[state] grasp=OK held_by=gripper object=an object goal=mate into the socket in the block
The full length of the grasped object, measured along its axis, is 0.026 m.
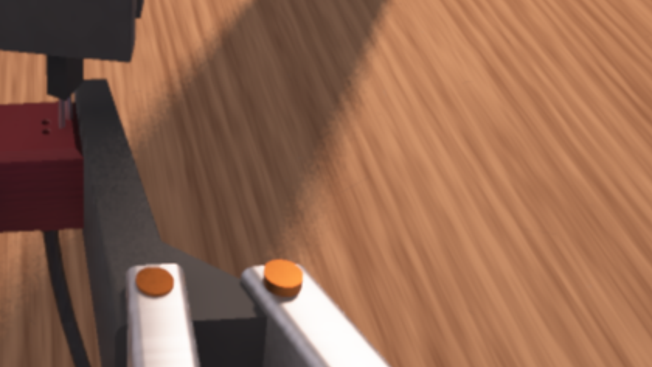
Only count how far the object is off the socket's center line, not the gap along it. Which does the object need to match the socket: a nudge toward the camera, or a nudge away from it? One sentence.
It needs a nudge toward the camera.
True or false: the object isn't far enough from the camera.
False
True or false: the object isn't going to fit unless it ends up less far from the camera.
True
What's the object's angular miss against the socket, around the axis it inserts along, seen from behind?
32 degrees clockwise
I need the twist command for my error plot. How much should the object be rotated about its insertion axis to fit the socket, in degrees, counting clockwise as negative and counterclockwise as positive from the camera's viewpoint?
32°
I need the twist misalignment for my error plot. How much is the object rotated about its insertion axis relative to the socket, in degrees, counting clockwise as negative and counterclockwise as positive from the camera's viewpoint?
-32°
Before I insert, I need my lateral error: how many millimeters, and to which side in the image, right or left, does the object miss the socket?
3.2 mm, right
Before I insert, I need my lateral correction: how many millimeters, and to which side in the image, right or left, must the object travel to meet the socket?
3.2 mm, left
